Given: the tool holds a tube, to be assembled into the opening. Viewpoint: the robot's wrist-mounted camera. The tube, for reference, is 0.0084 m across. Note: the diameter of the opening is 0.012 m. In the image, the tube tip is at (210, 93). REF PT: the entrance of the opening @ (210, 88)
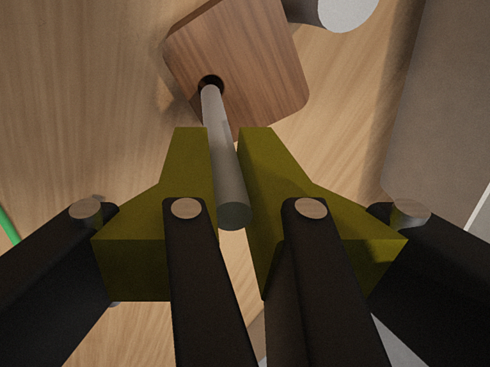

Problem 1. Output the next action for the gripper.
It's lined up and straight, so guide it straight in.
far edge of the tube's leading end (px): (211, 101)
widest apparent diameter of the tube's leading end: 18 px
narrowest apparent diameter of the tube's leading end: 17 px
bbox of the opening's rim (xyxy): [197, 75, 223, 101]
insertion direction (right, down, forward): [-0.01, -0.59, 0.81]
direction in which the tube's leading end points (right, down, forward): [0.00, -0.58, 0.81]
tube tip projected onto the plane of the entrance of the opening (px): (209, 89)
